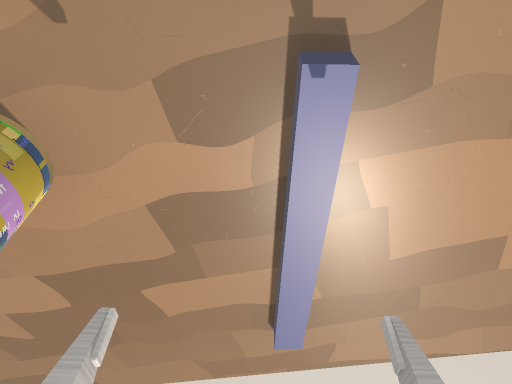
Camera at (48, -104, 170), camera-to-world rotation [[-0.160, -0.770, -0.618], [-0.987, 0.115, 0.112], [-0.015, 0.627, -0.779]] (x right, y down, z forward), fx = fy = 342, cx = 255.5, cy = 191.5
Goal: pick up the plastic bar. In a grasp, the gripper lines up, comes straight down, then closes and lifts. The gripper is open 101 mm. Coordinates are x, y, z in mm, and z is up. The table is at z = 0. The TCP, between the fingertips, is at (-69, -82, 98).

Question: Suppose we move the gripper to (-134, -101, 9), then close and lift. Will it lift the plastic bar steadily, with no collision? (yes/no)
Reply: yes
